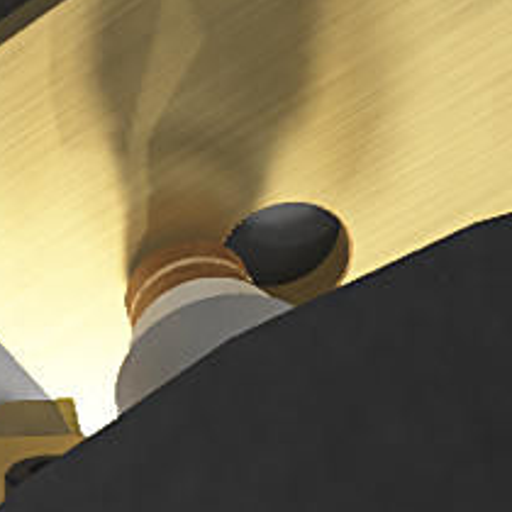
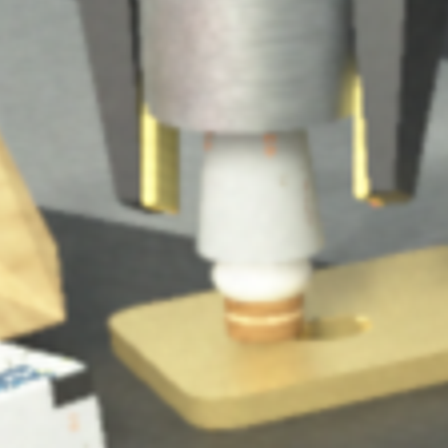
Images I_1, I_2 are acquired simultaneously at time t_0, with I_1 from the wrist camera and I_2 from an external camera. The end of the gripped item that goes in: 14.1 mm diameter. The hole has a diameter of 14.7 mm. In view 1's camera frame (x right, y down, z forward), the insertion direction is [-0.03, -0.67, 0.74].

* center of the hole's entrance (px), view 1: [284, 261]
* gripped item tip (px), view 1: [185, 290]
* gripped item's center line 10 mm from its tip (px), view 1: [205, 344]
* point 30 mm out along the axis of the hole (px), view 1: [345, 441]
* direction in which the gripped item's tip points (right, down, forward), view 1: [-0.12, -0.66, 0.74]
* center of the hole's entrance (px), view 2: [330, 328]
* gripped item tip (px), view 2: [265, 332]
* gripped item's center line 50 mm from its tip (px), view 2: [253, 65]
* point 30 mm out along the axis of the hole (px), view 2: [309, 171]
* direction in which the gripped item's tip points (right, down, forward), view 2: [-0.03, 0.96, 0.28]
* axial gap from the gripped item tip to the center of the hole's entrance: 1 mm
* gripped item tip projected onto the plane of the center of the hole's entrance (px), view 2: [266, 336]
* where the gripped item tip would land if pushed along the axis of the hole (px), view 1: [184, 286]
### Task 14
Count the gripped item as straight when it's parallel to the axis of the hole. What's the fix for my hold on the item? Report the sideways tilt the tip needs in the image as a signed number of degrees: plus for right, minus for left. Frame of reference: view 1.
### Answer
5°
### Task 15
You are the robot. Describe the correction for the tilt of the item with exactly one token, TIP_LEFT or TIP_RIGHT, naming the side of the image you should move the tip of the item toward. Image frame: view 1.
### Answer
TIP_RIGHT
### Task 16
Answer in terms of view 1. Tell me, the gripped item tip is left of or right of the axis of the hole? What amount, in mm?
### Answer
left, 11 mm
